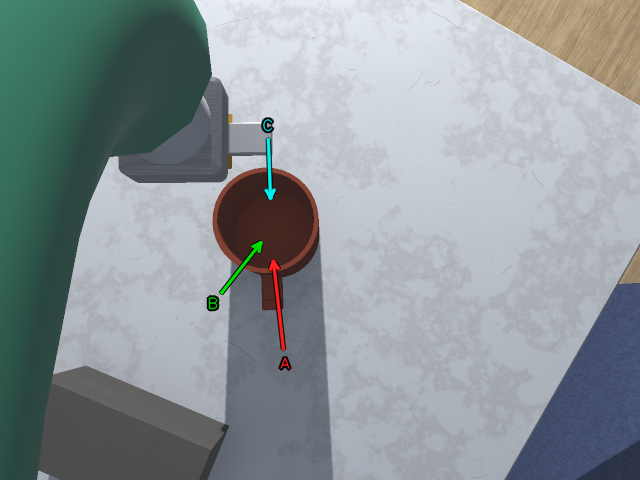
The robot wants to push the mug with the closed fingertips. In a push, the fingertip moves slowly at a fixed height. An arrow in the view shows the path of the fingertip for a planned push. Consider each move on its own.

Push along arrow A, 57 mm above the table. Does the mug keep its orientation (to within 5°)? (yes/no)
yes

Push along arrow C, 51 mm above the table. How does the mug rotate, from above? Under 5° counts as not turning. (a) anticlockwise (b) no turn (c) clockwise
b
